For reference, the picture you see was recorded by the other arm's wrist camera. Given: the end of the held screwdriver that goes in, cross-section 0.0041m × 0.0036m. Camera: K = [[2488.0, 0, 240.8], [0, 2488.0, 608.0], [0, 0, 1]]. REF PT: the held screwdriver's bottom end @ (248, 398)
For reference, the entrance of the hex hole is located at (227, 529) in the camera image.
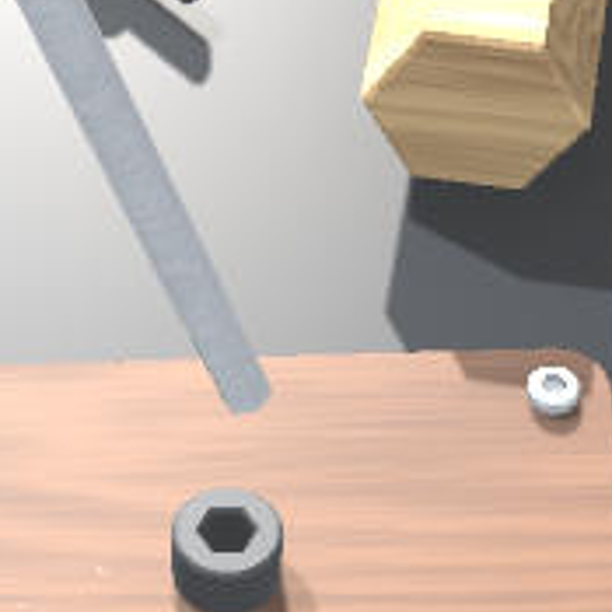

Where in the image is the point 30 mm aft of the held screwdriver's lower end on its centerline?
(107, 113)
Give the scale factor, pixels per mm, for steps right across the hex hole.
11.9
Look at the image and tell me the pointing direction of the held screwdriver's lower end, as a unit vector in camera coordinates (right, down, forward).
[0.33, 0.59, 0.74]
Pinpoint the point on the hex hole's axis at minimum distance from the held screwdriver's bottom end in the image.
(228, 397)
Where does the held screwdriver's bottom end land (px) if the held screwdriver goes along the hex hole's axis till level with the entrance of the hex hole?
(245, 530)
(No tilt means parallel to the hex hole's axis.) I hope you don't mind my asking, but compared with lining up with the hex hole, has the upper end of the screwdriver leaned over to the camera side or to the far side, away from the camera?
Far side
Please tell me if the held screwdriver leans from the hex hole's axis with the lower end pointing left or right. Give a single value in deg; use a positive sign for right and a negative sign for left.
20
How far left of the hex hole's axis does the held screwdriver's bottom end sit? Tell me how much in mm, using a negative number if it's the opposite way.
-1.6
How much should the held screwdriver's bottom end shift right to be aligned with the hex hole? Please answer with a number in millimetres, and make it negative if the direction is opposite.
-1.6
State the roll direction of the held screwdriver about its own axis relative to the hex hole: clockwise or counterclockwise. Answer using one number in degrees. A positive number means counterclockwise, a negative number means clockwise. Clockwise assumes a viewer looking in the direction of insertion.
-6
